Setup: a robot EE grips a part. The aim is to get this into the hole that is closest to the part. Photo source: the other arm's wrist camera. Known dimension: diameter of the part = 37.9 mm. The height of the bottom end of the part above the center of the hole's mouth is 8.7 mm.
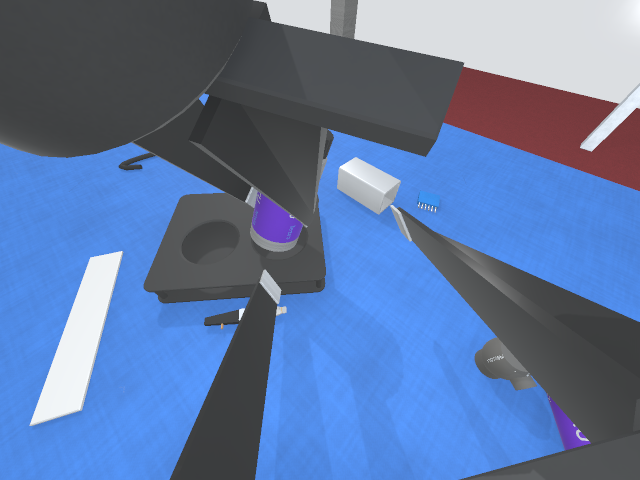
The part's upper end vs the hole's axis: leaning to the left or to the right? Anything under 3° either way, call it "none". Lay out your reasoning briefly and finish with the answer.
Bottom at [273, 236]
20 mm back along its center line: [279, 217]
If it were straight, that would be at [270, 219]
The difference has a component of 9.4 px to the right
At about 1.35 px/mm, that's 9.4 / 1.35 = 7.0 mm
Its upper end leans asin(7.0 / 20) = 20° that way, so its bottom points to the left
So: right
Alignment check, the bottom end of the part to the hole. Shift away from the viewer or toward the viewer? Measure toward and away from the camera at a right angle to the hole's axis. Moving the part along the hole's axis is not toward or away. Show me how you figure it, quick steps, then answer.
Bottom at [273, 236], hole at [279, 236]
Gap along the axis ≈ 8.7 mm
Pushed straight in, it lands at [275, 242]
Its miss has a component of 5.2 px toward the viewer
Scale that way ≈ 0.92 px/mm
Offset = 5.2 / 0.92 = 5.7 mm
So: away
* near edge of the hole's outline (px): [284, 258]
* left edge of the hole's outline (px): [252, 242]
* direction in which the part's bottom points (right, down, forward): [-0.33, 0.72, 0.62]
